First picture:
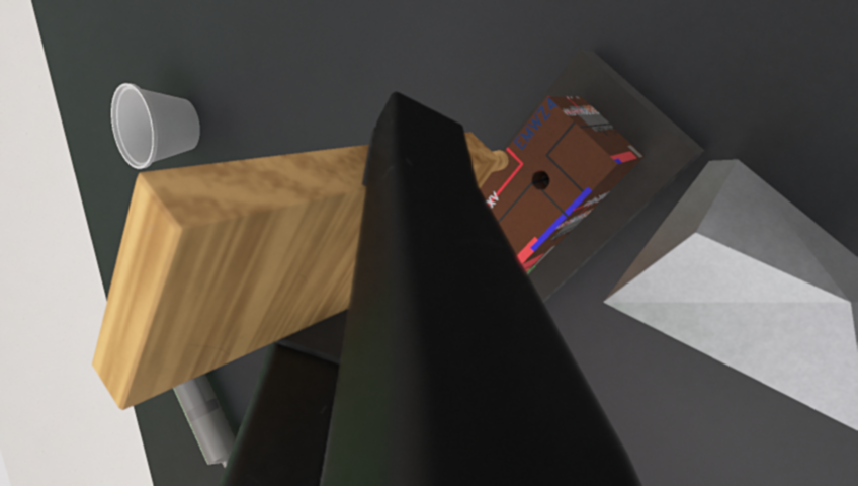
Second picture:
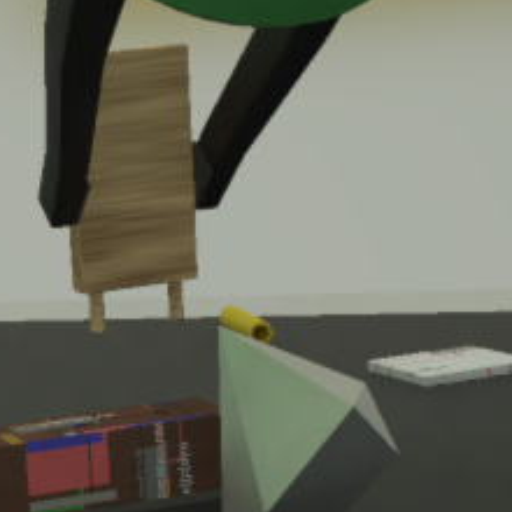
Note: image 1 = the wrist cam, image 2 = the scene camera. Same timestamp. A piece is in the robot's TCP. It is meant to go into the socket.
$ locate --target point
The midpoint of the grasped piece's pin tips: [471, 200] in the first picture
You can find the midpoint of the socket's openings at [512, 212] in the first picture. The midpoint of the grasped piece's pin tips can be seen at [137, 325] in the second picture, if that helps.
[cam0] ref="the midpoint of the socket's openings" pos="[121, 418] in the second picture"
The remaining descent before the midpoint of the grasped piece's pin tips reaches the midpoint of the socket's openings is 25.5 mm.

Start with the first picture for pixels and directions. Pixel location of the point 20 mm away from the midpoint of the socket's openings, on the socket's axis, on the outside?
[472, 226]

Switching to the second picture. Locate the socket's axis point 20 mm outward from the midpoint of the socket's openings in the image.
[117, 349]

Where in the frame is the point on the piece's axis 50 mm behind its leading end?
[128, 149]

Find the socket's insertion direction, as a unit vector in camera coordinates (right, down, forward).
[0.10, 0.97, 0.22]

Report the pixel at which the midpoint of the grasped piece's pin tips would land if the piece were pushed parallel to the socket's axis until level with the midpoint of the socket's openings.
[142, 413]

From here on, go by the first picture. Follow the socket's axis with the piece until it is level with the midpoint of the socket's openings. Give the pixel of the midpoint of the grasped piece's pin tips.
[523, 186]

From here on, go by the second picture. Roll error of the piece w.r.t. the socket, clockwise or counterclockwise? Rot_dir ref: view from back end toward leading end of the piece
counterclockwise

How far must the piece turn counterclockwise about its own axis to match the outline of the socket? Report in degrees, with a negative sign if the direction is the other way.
-2

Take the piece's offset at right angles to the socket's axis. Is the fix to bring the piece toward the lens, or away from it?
Toward the lens, 5.0 mm.

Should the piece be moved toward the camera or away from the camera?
toward the camera

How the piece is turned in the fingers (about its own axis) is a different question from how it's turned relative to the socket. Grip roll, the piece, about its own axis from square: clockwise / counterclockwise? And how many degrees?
0 deg

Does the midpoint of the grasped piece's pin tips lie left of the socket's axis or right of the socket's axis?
right

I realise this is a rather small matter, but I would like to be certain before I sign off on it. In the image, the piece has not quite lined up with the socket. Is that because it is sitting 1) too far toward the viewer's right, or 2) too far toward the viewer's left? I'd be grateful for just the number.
1

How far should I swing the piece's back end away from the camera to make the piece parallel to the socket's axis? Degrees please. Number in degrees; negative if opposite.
1

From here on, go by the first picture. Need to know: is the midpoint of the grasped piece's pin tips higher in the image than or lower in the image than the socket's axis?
higher

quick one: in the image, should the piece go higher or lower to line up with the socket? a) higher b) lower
b

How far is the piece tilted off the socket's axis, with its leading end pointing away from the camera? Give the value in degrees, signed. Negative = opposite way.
1

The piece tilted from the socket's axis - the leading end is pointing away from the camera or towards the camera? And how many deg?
away, 1 deg

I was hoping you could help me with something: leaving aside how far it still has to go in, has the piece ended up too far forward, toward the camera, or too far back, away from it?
forward

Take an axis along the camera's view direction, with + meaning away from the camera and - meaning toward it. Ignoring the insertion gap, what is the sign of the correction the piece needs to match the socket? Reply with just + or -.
+
